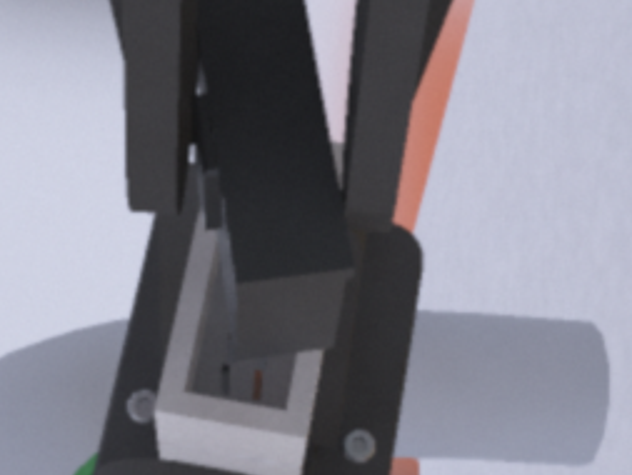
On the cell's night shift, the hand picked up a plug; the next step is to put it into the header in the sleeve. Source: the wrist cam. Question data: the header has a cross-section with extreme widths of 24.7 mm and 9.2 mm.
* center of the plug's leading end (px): (263, 228)
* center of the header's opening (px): (261, 273)
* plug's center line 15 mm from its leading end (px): (268, 155)
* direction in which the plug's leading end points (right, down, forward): [-0.06, 0.43, 0.90]
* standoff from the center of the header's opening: 5 mm
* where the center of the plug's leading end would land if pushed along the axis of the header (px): (262, 251)
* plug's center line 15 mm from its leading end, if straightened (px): (268, 155)

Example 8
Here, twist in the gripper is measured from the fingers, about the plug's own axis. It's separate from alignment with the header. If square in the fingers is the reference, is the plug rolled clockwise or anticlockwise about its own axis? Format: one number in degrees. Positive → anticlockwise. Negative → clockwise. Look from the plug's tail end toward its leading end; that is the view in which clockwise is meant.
13

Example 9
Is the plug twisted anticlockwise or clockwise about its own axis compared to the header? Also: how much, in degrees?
19 degrees anticlockwise

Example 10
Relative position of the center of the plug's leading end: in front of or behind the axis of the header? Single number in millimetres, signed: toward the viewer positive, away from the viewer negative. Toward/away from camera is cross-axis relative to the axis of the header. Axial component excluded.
-2

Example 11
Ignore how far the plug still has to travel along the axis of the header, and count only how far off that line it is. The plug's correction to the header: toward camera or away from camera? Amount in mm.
Toward camera, 2 mm.
